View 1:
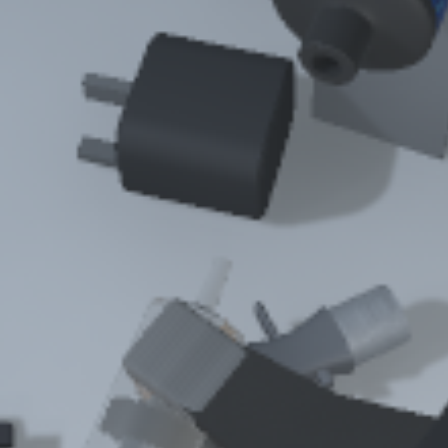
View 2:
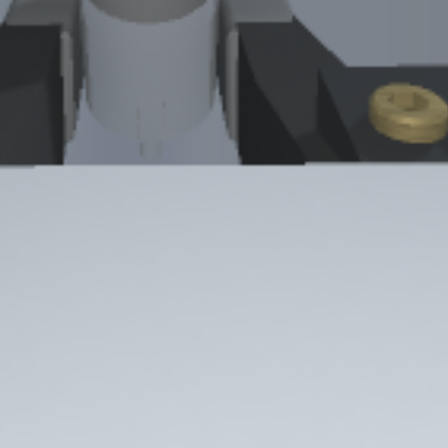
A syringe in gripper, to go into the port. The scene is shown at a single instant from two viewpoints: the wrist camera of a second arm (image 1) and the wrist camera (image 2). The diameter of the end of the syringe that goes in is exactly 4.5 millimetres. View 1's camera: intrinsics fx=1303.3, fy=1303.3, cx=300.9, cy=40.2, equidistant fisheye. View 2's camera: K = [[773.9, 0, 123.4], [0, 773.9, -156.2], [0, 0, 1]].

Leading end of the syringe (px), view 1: (224, 261)
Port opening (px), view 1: (326, 65)
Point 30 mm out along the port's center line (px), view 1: (274, 174)
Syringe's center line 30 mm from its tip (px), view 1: (164, 397)
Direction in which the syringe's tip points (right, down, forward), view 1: [0.36, -0.80, 0.47]
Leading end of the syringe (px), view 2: (151, 152)
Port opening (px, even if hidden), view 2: (119, 353)
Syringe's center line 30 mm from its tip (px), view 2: (148, 5)
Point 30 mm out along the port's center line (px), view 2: (134, 252)
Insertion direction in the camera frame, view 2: [-0.09, 0.89, 0.45]
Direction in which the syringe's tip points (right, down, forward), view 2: [0.03, 0.89, 0.46]
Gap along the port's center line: 53 mm
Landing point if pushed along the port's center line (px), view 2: (121, 345)
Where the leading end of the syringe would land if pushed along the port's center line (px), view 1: (319, 62)

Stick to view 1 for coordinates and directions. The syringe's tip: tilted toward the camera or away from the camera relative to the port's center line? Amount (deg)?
Toward, 7 deg

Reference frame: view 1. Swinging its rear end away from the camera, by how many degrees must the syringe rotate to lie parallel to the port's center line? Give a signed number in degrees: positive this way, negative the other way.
-7
